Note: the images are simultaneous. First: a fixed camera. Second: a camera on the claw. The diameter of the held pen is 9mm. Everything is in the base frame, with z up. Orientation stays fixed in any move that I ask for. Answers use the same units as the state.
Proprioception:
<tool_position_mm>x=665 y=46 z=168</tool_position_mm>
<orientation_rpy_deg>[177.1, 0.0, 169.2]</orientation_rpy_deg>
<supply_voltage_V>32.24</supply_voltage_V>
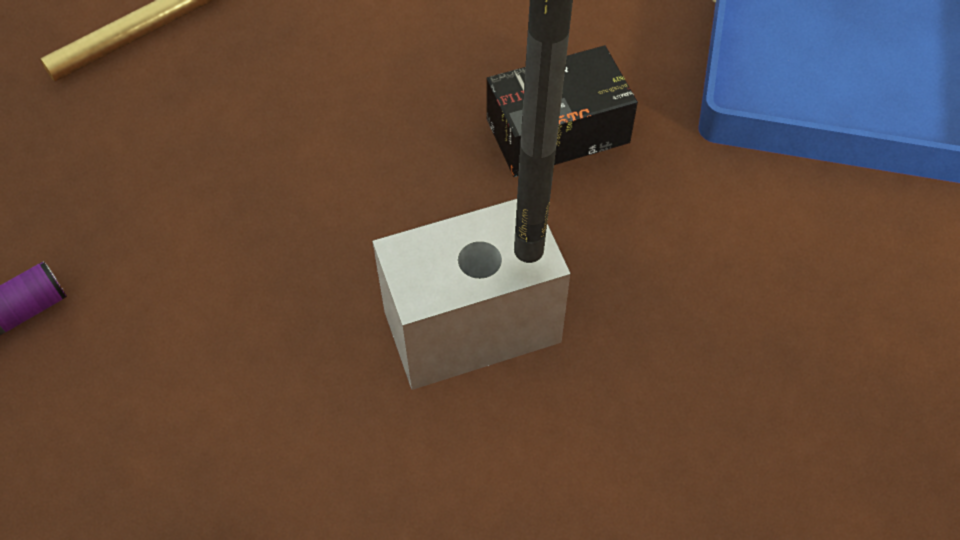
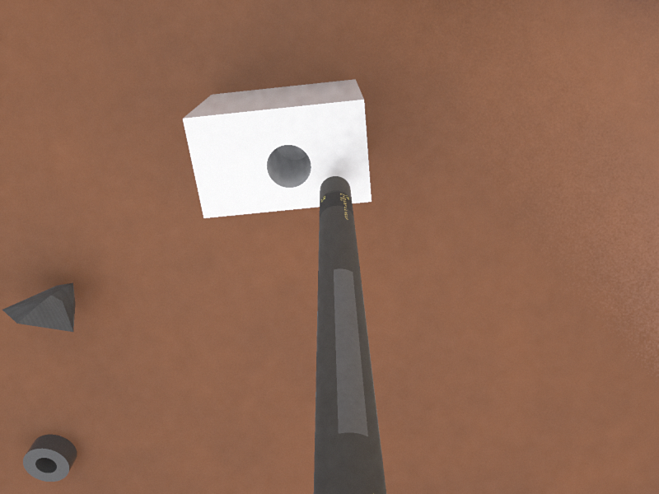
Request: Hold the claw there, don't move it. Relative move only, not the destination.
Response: x=0 y=0 z=0
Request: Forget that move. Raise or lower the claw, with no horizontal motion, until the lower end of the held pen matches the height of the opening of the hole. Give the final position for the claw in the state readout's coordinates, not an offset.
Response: x=665 y=46 z=161
